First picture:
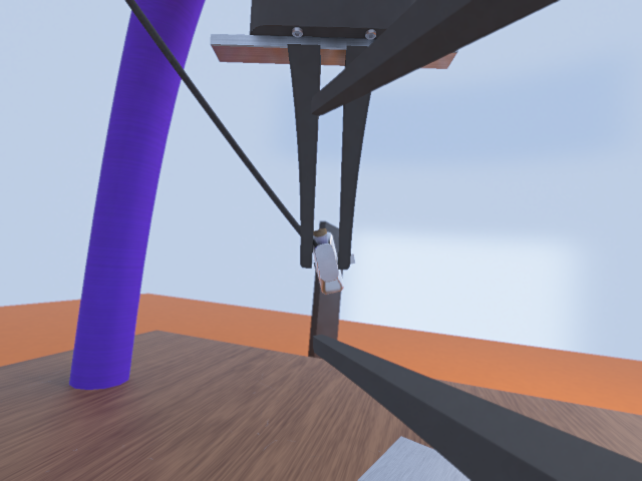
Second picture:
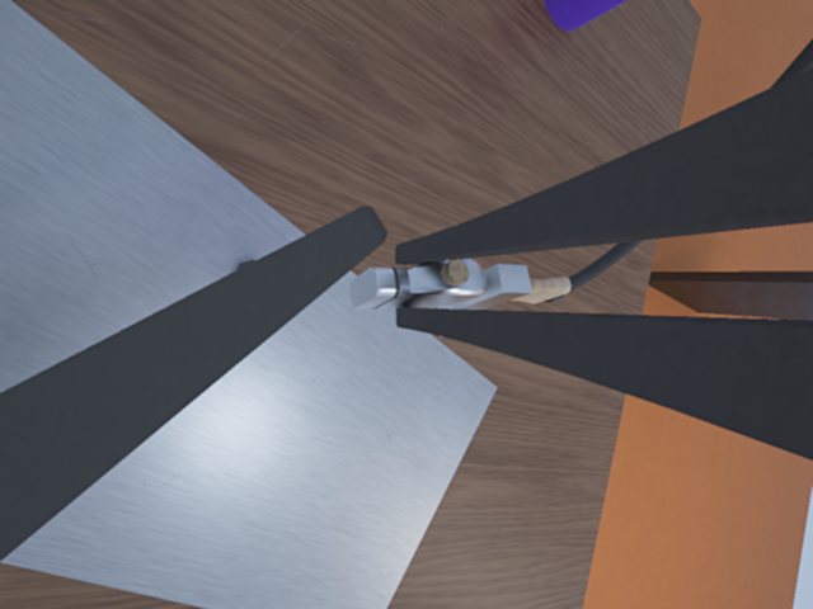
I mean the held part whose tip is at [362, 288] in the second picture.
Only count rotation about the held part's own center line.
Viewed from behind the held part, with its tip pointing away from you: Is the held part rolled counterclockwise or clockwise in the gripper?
clockwise
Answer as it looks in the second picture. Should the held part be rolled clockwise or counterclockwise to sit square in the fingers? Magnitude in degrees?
15° clockwise
